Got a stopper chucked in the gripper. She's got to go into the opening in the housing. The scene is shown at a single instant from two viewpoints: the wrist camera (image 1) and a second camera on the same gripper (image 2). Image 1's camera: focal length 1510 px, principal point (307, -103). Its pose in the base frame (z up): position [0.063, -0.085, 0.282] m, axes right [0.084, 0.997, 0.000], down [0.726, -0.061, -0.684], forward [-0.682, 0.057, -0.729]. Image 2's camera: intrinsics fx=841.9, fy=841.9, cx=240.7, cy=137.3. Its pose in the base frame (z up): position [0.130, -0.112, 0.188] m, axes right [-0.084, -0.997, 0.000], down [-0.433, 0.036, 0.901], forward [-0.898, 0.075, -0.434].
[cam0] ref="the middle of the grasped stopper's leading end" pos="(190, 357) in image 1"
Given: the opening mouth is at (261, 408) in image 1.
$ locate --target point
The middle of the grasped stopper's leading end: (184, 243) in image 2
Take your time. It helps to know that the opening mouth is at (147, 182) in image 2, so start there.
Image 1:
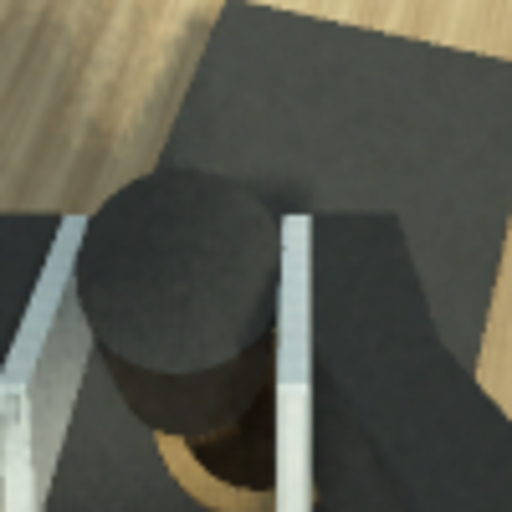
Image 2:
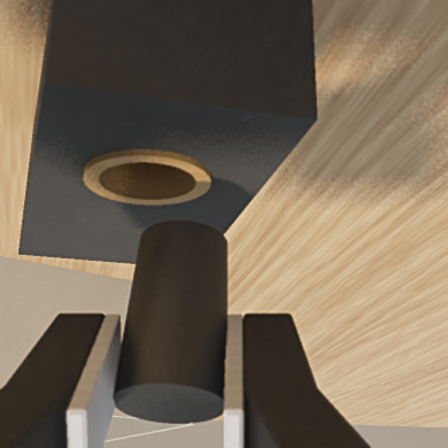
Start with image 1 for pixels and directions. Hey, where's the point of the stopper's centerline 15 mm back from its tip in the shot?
(185, 313)
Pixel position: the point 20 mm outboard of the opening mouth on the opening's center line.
(256, 316)
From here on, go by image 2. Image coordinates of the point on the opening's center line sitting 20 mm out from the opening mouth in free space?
(141, 292)
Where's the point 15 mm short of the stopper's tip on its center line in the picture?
(176, 324)
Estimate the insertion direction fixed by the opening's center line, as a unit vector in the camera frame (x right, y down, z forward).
[0.00, -0.90, 0.43]
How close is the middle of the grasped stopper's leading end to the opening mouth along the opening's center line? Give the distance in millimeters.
11.4 mm
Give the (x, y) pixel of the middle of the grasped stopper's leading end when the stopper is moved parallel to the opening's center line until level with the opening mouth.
(185, 182)
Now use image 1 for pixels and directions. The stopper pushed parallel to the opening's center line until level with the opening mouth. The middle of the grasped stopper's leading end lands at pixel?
(196, 408)
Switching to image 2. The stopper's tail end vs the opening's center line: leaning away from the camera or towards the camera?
Towards
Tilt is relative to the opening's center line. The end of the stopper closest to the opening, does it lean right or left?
It leans right.
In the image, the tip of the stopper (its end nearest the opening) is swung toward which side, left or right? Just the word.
right
